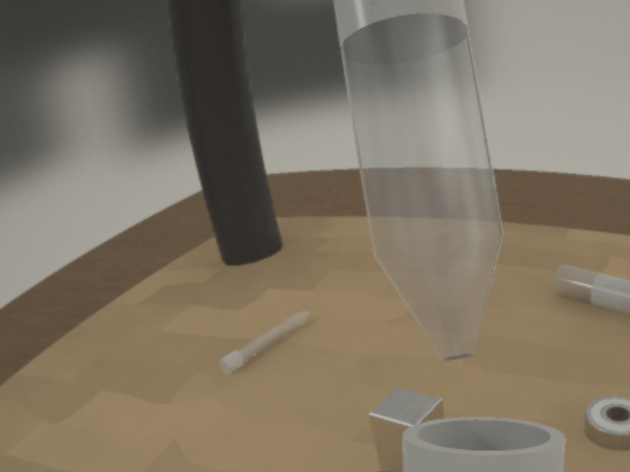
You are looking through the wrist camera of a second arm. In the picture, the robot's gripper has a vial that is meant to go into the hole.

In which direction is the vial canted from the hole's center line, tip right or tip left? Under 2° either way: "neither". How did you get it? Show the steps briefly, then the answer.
Tip at (457, 357)
50 mm back along its center line: (415, 106)
If it were straight, that would be at (463, 104)
The difference has a component of 47.2 px left
At about 5.3 px/mm, that's 47.2 / 5.3 = 8.9 mm
Its tail end leans asin(8.9 / 50) = 10° that way, so its tip points right
=> right
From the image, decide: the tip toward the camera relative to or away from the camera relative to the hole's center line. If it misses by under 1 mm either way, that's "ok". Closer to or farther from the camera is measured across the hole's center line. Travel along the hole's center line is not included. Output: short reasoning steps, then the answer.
Tip at (457, 357), hole at (483, 433)
Gap along the axis ≈ 14.7 mm
Pushed straight in, it lands at (456, 430)
Its miss has a component of 2.3 px away from the camera
Scale that way ≈ 1.16 px/mm
Offset = 2.3 / 1.16 = 2.0 mm
=> away
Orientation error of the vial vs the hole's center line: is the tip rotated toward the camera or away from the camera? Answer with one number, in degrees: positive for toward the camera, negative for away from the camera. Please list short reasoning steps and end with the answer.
If it were straight, the vial would be seen about 84° from end-on
It's seen about 83° from end-on
Its tail end leans 84 - 83 = 1° toward the camera, so its tip points away from the camera
=> -1
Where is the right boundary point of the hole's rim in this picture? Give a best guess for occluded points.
(550, 434)
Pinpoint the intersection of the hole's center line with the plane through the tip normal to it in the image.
(485, 358)
